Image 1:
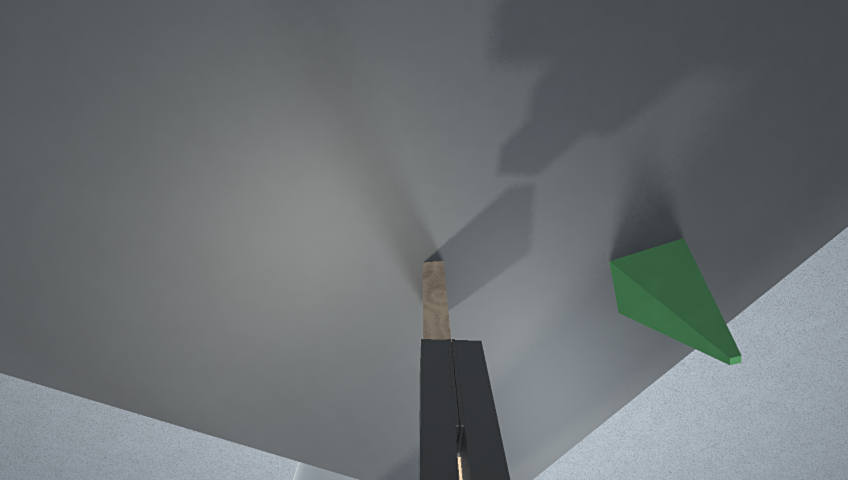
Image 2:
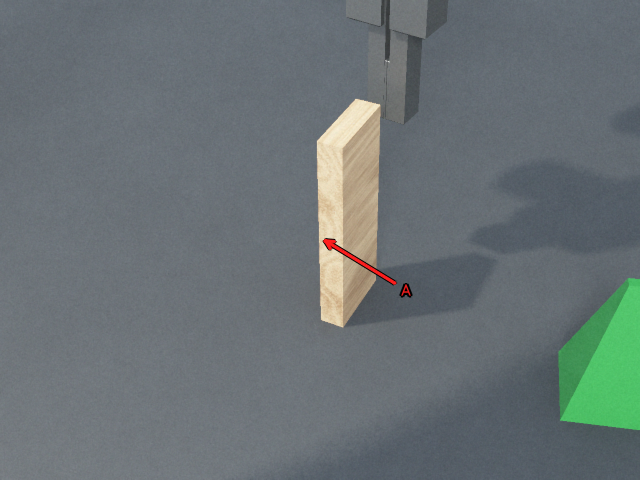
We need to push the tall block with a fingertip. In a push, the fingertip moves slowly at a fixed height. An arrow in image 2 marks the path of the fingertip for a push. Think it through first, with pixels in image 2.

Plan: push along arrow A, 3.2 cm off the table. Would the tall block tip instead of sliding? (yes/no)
Center of mass: [349, 217]
Path: [394, 283] to [325, 240]
The push is 3.2 cm up, and the edge of the base is 0.8 cm past the center of mass.
Tipping takes table friction over about 0.2, and most tables have more.
Answer: yes
